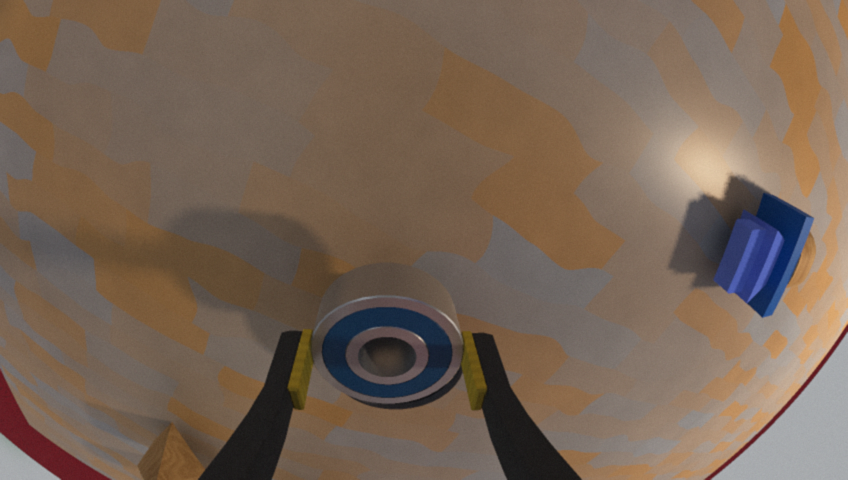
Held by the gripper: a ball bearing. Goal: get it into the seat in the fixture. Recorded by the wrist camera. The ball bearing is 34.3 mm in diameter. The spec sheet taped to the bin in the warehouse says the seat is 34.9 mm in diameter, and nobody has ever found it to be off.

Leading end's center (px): (387, 321)
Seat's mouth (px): (396, 370)
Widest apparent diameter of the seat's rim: 121 px
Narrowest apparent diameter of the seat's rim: 80 px
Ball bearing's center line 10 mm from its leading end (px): (387, 349)
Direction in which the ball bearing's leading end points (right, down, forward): [-0.09, -0.44, 0.90]
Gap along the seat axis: 1.7 mm
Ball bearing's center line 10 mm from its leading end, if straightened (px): (387, 349)
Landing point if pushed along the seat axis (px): (387, 317)
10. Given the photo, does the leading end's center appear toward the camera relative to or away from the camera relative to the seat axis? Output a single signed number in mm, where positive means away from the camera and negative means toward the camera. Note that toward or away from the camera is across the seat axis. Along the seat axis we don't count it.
-20.1
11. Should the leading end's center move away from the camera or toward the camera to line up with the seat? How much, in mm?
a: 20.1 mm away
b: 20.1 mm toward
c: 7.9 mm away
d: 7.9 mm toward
a
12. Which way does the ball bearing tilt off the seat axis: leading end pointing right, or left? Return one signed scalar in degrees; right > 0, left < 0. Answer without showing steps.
0
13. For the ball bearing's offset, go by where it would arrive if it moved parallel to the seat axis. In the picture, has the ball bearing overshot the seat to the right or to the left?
It has overshot to the left.
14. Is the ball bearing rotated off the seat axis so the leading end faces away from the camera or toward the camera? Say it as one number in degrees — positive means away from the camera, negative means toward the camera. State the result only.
0
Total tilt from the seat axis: 0 degrees
